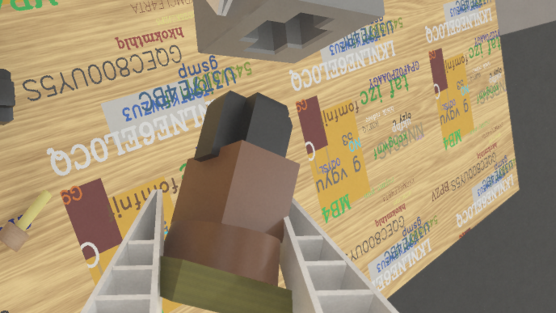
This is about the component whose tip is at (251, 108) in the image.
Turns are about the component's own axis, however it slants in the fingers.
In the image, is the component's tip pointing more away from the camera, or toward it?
Away
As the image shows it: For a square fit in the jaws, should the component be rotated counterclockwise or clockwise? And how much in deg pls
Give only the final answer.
25° counterclockwise
